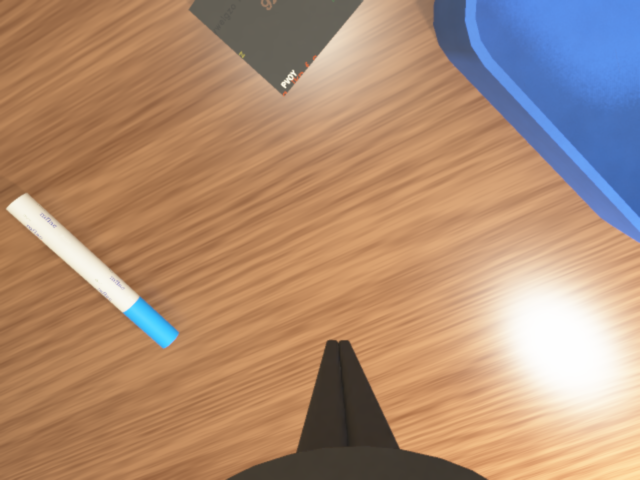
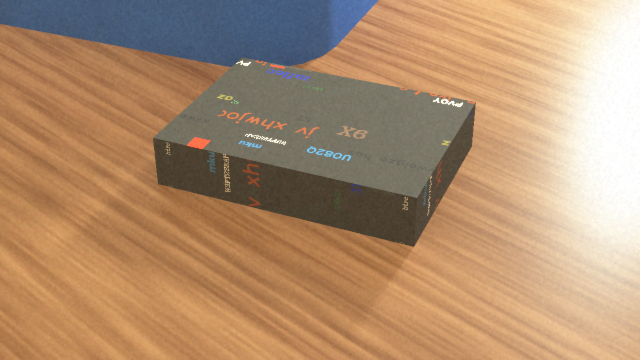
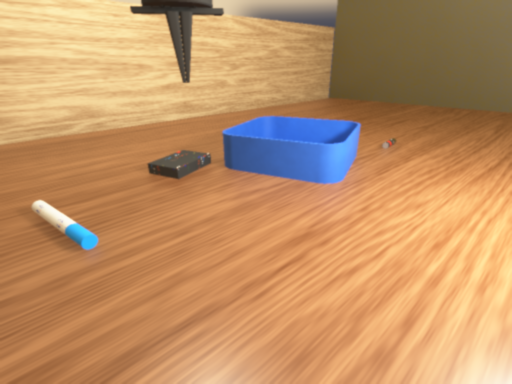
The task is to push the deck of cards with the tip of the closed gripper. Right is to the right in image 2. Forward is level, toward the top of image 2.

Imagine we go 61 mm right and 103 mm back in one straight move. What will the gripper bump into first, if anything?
Nothing
